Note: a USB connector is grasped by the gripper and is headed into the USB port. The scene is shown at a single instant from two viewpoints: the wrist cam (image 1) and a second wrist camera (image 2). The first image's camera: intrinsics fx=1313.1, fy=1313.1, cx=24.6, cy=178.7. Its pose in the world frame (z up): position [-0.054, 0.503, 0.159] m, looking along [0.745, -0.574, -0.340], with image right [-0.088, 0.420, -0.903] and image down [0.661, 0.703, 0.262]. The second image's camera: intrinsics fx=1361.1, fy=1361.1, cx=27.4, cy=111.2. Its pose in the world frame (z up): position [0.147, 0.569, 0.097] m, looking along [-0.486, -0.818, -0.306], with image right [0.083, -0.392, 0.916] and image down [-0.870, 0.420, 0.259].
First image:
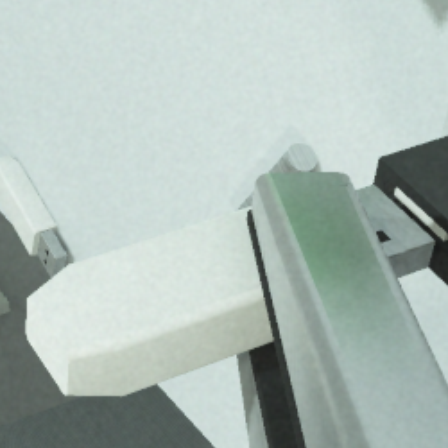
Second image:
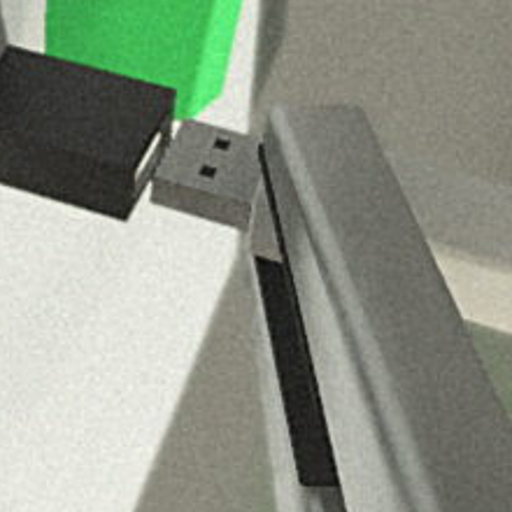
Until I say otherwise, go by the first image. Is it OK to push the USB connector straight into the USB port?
Yes. It's lined up and straight, so slide it straight in.
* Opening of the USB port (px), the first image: (412, 220)
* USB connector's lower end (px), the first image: (401, 224)
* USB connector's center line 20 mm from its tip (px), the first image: (264, 271)
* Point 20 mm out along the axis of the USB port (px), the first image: (276, 266)
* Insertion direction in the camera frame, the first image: [0.90, -0.26, 0.34]
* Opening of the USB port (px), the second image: (152, 155)
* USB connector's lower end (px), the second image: (166, 159)
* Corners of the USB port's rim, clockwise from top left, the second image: (171, 109), (168, 140), (133, 202), (135, 171)
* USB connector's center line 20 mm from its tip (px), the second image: (333, 207)
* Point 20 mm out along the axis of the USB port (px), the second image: (318, 202)
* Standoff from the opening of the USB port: 1.8 mm
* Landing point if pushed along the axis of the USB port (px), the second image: (152, 155)
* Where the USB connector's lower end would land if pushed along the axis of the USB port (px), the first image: (413, 220)
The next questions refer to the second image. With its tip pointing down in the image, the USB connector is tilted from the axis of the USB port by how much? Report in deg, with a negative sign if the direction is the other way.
0
